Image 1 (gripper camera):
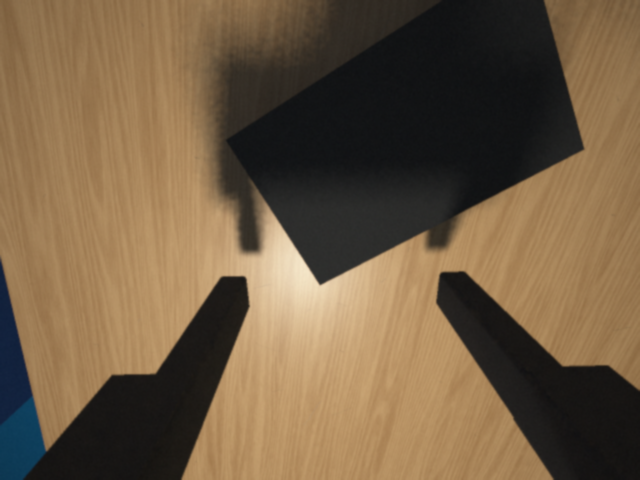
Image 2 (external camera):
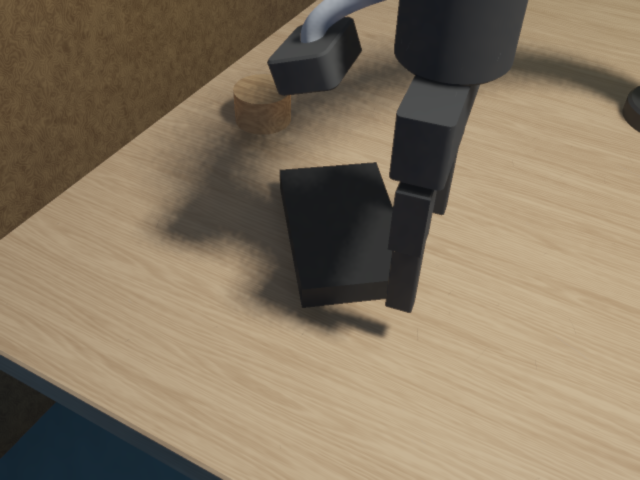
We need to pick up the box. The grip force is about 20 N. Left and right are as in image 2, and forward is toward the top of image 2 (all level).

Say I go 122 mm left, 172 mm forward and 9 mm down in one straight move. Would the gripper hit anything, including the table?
Yes
